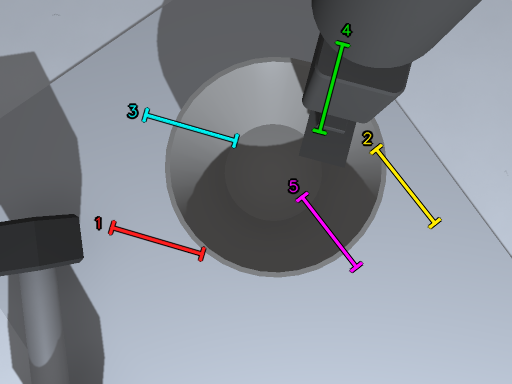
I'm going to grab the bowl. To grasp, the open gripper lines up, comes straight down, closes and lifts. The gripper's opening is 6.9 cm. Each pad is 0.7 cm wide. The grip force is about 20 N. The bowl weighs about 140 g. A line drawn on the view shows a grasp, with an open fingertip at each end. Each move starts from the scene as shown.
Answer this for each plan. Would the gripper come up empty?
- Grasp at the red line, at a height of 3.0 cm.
Yes.
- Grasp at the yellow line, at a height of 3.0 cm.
Yes.
